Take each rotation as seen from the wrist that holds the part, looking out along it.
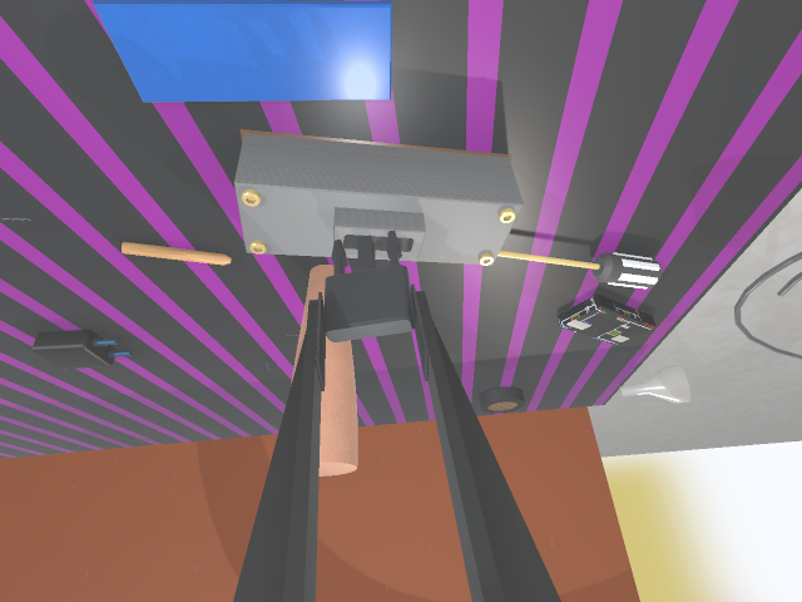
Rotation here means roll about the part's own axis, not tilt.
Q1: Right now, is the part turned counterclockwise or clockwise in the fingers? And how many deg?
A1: Counterclockwise, 10°
